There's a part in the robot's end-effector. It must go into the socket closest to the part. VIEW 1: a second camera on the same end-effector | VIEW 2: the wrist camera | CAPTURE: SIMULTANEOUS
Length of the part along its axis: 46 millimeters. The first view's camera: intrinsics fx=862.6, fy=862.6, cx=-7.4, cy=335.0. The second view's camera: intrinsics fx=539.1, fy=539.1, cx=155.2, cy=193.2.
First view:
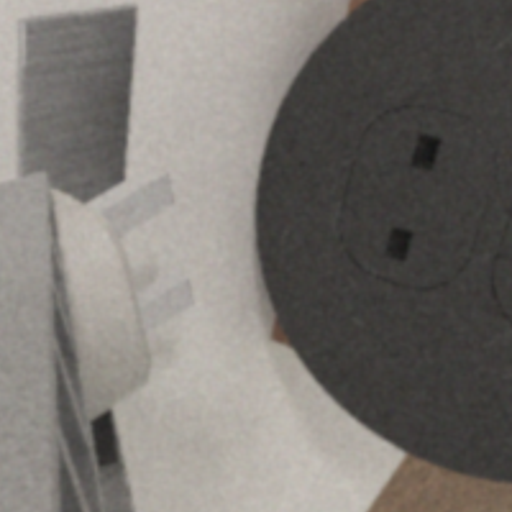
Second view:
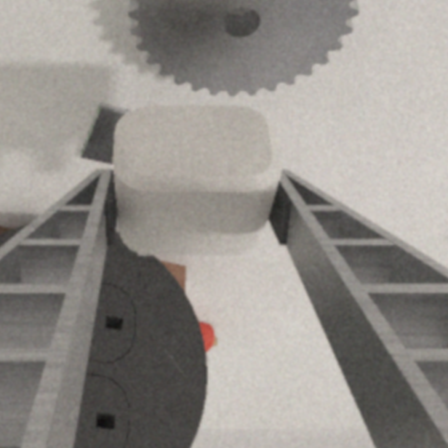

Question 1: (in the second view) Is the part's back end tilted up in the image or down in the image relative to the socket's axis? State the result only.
Up

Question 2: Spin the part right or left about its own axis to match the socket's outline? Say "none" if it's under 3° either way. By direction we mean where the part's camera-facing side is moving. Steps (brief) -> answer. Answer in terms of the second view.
Across its tip, its midline runs from (138, 250) to (236, 250)
Matched to the socket, that would run from (138, 249) to (236, 251)
So it's rolled about 1° right
=> none

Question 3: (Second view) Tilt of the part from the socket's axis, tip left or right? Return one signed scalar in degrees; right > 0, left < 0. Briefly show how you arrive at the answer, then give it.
Tip at (187, 250)
30 mm back along its center line: (192, 185)
If it were straight, that would be at (242, 206)
The difference has a component of 43.5 px left
At about 3.66 px/mm, that's 43.5 / 3.66 = 11.9 mm
Its back end leans asin(11.9 / 30) = 23° that way, so its tip points right
=> 23
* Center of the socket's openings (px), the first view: (411, 199)
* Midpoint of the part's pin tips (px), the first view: (175, 237)
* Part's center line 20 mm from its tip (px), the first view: (83, 293)
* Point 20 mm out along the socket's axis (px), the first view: (363, 211)
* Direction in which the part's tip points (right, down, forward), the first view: [0.83, -0.50, 0.23]
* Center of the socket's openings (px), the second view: (88, 318)
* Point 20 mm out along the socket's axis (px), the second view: (104, 305)
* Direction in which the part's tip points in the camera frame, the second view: [0.00, 0.62, 0.79]
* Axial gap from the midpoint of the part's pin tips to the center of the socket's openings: 81.4 mm
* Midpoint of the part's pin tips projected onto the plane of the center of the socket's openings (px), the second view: (98, 321)
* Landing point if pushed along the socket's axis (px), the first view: (418, 182)
